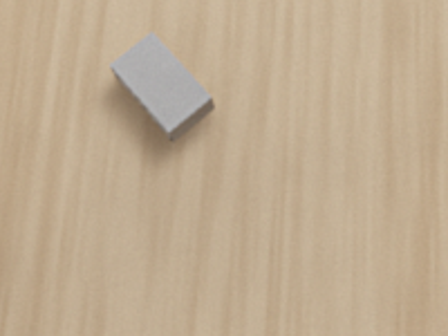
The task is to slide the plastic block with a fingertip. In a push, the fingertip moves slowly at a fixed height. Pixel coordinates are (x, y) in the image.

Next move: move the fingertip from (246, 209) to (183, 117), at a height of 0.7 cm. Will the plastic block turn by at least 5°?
No

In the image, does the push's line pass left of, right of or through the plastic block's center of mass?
Through it

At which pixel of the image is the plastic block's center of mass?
(162, 86)

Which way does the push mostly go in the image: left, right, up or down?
up
